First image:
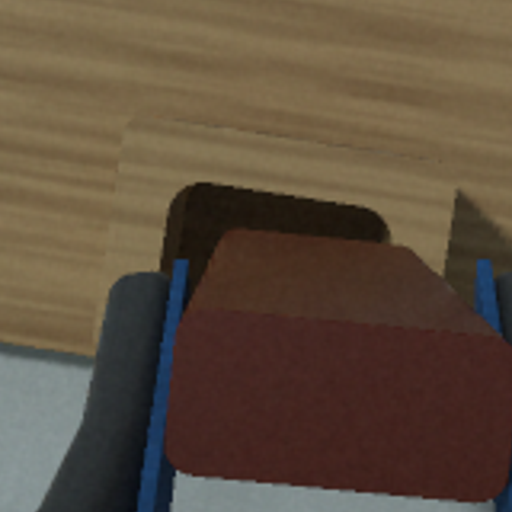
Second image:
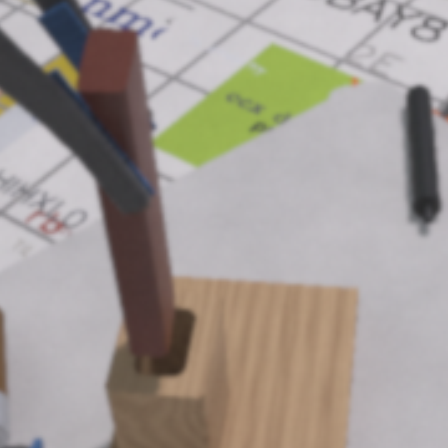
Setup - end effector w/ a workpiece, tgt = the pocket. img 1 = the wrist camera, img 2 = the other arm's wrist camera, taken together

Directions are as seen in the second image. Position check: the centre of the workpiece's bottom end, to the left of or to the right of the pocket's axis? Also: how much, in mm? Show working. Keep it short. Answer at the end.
Tip at (153, 325), pocket at (165, 341)
Gap along the axis ≈ 11.0 mm
Pushed straight in, it lands at (157, 353)
Its miss has a component of 9.6 px to the left
Scale that way ≈ 3.87 px/mm
Offset = 9.6 / 3.87 = 2.5 mm
=> left, 2.5 mm
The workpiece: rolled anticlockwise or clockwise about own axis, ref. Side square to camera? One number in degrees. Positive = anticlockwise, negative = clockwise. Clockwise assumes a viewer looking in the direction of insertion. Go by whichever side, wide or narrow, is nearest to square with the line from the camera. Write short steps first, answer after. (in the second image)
Across its tip, its midline runs from (133, 325) to (172, 326)
Square to the camera, that would run from (133, 328) to (172, 322)
So it's rolled about 14° clockwise
=> -14
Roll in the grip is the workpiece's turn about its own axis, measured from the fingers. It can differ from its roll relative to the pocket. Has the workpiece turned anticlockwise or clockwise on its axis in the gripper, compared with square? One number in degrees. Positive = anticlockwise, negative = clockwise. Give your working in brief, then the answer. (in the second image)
Across its tip, its midline runs from (133, 325) to (172, 326)
Square in the fingers, that would run from (133, 326) to (172, 324)
So it's rolled about 6° clockwise
=> -6
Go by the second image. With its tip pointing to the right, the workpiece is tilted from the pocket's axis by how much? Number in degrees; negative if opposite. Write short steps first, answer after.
Tip at (153, 325)
50 mm back along its center line: (127, 173)
If it were straight, that would be at (128, 169)
The difference has a component of 1.8 px to the left
At about 4.7 px/mm, that's 1.8 / 4.7 = 0.4 mm
Its rear end leans asin(0.4 / 50) = 0° that way
=> 0
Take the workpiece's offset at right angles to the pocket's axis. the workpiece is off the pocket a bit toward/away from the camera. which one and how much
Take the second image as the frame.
toward, 4.0 mm
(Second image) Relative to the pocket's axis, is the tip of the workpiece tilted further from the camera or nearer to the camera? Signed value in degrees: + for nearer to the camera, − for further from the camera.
-1
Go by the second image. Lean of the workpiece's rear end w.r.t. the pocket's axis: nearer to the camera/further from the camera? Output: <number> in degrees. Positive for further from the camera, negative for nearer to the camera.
-1
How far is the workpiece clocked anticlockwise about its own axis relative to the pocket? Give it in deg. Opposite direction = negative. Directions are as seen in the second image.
3
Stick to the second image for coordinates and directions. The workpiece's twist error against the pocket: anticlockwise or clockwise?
The twist error is anticlockwise.
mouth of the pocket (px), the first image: (275, 258)
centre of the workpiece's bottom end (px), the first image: (315, 285)
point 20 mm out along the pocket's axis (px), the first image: (270, 272)
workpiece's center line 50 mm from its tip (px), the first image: (329, 345)
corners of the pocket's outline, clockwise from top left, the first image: (173, 177), (396, 211), (376, 339), (153, 304)
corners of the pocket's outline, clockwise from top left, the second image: (147, 305), (198, 309), (184, 378), (130, 374)
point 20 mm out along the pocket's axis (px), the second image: (157, 287)
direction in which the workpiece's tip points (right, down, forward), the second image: [0.00, 0.60, 0.80]
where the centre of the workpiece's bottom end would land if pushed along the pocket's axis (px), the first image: (315, 276)
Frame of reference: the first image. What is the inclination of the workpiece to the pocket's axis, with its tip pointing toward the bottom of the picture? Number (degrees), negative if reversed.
0
